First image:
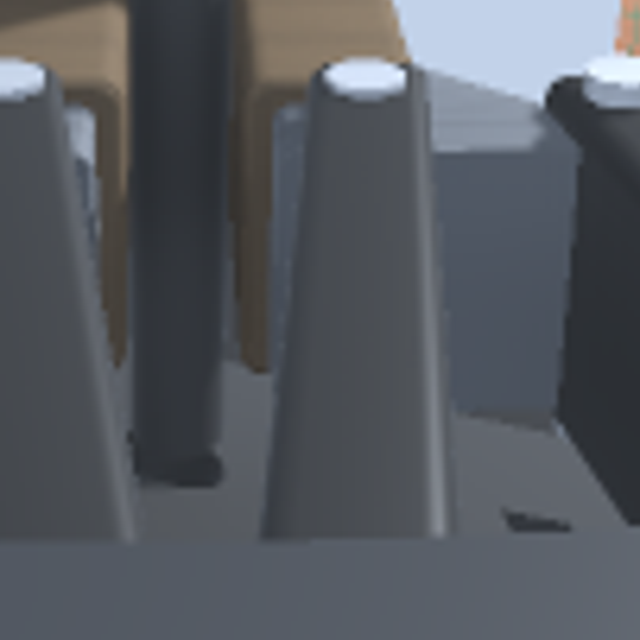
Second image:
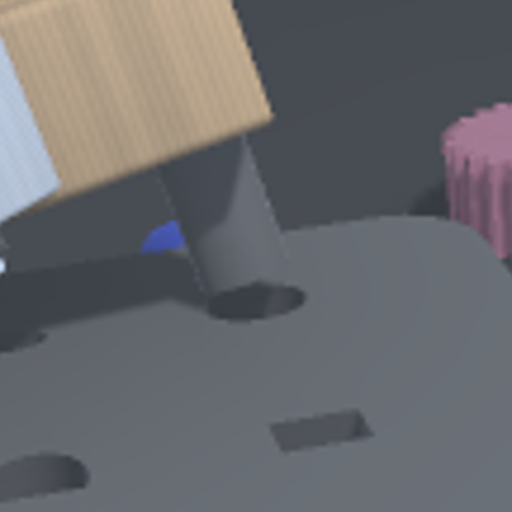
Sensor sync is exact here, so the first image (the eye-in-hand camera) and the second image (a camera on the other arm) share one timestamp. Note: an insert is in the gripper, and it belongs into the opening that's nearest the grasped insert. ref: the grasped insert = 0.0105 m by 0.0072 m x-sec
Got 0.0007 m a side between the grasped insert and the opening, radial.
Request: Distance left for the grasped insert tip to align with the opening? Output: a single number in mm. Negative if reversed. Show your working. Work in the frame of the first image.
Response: Tip at [177, 422], opening at [171, 458]
Gap along the axis ≈ 3.2 mm
Pushed straight in, it lands at [166, 459]
Its miss has a component of 4.7 px left
Scale that way ≈ 13.14 px/mm
Offset = 4.7 / 13.14 = 0.4 mm
Answer: -0.4

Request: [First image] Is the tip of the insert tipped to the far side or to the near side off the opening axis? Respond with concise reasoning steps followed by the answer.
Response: If it were straight, the insert would be seen about 72° from end-on
It's seen about 58° from end-on
Its tail end leans 72 - 58 = 14° to the near side, so its tip points to the far side
Answer: far side

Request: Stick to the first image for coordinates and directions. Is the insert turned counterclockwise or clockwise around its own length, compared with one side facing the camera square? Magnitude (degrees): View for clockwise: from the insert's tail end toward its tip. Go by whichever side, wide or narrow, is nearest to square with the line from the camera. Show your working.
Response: Across its tip, its midline runs from [130, 422] to [224, 421]
Square to the camera, that would run from [130, 421] to [224, 422]
So it's rolled about 1° counterclockwise
Answer: counterclockwise, 1°

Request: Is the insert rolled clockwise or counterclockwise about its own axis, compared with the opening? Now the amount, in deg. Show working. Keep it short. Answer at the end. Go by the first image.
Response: Across its tip, its midline runs from [130, 422] to [224, 421]
Matched to the opening, that would run from [130, 422] to [224, 421]
So it's rolled about 0°
Answer: 0°
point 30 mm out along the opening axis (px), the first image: [278, 89]
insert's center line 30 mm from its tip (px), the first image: [179, 59]
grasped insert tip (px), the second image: [247, 276]
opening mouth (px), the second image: [255, 302]
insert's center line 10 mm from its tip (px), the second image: [216, 195]
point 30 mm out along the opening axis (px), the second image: [234, 54]
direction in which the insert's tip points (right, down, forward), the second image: [0.31, 0.89, 0.33]
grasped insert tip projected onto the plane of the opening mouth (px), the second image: [249, 301]
